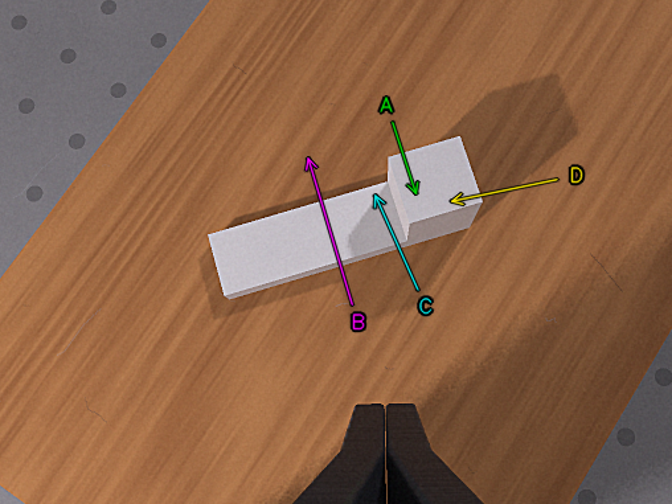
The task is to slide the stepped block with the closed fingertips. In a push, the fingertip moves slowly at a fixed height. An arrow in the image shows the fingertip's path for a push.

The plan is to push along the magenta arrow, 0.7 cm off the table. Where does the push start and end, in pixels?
From (352, 305) to (308, 158)

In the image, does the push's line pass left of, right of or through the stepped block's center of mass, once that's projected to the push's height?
Left of it

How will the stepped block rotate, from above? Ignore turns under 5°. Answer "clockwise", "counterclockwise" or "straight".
clockwise
